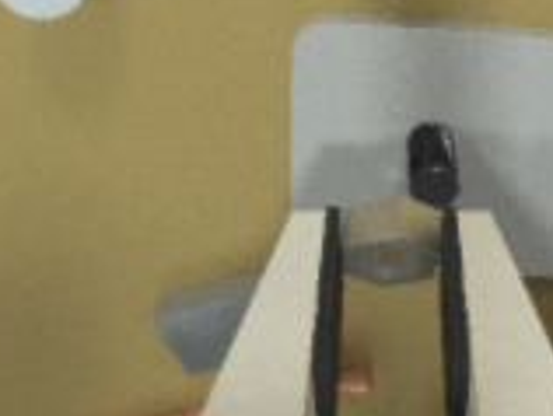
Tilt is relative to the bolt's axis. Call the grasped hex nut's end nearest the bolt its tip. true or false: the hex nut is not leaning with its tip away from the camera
true
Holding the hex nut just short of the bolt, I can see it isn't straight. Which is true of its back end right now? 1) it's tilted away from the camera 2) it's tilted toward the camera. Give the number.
1
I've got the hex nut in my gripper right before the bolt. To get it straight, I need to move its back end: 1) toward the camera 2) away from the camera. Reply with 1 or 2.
1
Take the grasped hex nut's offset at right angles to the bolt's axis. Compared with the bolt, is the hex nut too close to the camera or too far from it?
Too close
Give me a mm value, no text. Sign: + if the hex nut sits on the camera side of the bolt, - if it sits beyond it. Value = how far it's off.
3.3
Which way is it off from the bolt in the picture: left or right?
Left
